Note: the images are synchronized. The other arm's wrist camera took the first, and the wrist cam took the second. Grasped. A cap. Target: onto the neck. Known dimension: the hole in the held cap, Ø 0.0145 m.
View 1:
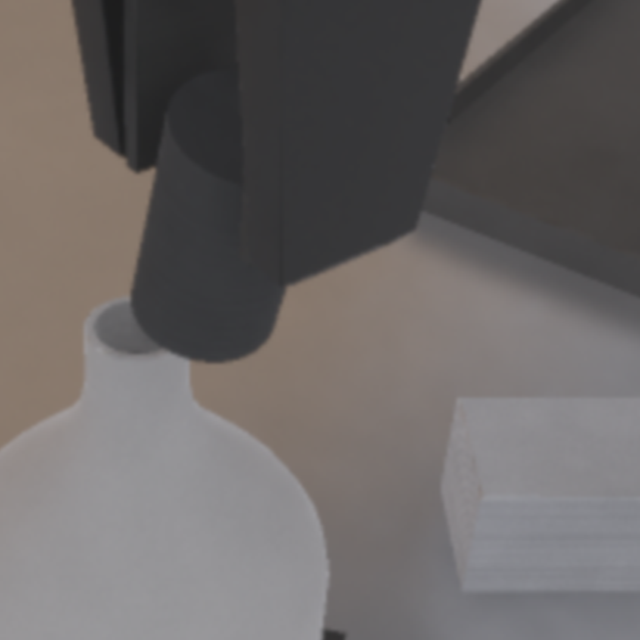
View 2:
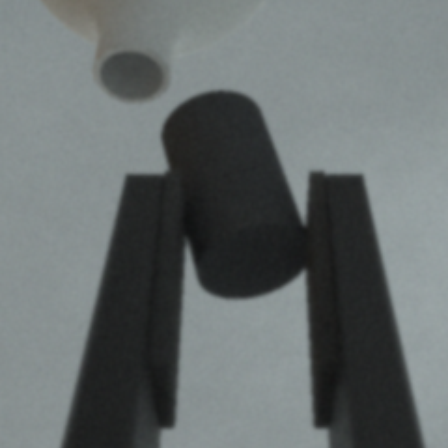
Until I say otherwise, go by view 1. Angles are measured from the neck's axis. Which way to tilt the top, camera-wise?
Away from the camera.
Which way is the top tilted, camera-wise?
Toward the camera.
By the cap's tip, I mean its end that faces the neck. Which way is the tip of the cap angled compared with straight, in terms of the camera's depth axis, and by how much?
Away from the camera, 12°
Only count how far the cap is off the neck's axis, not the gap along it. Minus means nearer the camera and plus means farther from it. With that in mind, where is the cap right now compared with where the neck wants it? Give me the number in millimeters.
-12 mm
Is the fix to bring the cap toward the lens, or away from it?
Away from the lens, 12 mm.
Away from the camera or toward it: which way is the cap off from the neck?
toward
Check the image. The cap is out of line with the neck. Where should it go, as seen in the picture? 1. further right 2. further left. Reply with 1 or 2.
2
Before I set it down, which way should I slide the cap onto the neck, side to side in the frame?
Left
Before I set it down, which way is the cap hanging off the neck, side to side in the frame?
Right
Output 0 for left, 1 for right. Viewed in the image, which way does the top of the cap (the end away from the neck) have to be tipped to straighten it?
0
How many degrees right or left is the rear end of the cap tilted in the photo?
8° right.
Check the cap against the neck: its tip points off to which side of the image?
Left
